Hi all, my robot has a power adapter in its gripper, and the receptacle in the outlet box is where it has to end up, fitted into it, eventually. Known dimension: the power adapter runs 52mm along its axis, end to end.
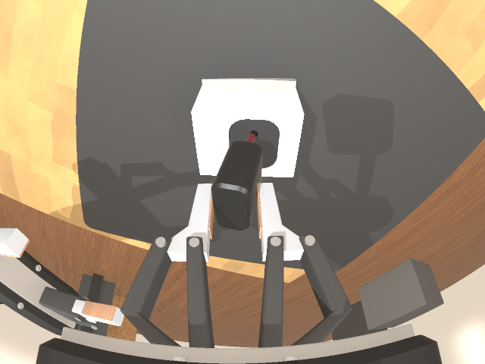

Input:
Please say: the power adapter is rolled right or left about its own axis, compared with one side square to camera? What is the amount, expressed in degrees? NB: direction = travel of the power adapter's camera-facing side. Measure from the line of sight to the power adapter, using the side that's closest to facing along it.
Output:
13.4 degrees left

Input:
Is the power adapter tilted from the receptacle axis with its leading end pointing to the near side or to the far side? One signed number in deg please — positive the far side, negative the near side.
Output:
-0.1

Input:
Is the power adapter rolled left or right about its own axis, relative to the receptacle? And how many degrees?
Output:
0.1 degrees left

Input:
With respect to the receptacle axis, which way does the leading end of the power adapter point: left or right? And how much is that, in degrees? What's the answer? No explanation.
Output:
10.9 degrees right
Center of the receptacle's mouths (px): (253, 145)
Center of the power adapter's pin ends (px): (251, 148)
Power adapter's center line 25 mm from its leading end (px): (243, 174)
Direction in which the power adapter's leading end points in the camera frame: [0.22, -0.70, 0.68]
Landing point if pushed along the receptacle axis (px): (251, 145)
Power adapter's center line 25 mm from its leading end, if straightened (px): (251, 174)
